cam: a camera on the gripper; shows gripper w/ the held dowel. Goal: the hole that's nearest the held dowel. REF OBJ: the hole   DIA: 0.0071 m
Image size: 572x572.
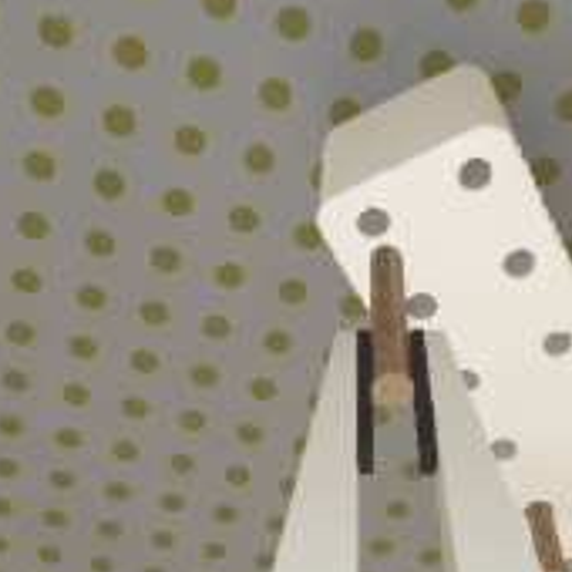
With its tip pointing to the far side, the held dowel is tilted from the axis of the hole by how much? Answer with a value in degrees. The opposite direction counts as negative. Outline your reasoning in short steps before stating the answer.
If it were straight, the held dowel would be seen about 29° from end-on
It's seen about 29° from end-on
Its rear end leans 29 - 29 = 0°
Answer: 0
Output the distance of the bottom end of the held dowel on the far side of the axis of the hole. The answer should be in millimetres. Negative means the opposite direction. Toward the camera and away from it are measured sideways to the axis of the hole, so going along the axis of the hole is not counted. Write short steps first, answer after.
Tip at (386, 259), hole at (373, 223)
Gap along the axis ≈ 17.5 mm
Pushed straight in, it lands at (384, 220)
Its miss has a component of 3.0 px to the near side
Scale that way ≈ 4.19 px/mm
Offset = 3.0 / 4.19 = 0.7 mm
Answer: -0.7
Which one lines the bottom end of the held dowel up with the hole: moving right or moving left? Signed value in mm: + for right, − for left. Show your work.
Tip at (386, 259), hole at (373, 223)
Gap along the axis ≈ 17.5 mm
Pushed straight in, it lands at (384, 220)
Its miss has a component of 11.0 px right
Scale that way ≈ 4.66 px/mm
Offset = 11.0 / 4.66 = 2.4 mm
Answer: -2.4
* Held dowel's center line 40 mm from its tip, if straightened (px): (393, 381)
